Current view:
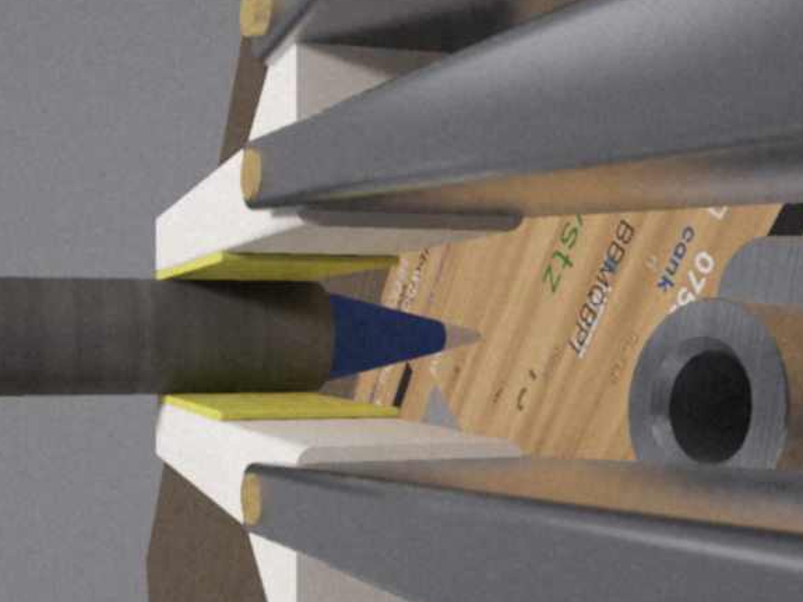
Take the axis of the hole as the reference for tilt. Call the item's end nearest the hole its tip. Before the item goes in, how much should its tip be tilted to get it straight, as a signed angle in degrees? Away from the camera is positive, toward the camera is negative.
-5°
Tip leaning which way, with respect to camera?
Away from the camera.
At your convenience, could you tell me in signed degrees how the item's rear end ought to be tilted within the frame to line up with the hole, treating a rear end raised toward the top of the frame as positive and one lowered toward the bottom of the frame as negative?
+5°
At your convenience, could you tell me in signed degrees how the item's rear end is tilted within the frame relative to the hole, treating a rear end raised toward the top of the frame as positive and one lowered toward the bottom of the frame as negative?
-5°
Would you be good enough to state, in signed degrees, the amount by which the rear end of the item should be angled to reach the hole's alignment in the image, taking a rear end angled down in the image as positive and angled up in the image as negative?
-5°
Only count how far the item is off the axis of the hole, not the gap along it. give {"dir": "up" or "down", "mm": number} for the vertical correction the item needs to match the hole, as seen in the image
{"dir": "down", "mm": 8}
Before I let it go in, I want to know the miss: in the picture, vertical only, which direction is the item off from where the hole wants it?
Up
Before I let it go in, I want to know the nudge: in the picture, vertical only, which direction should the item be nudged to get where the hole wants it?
Down
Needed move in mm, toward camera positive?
7 mm
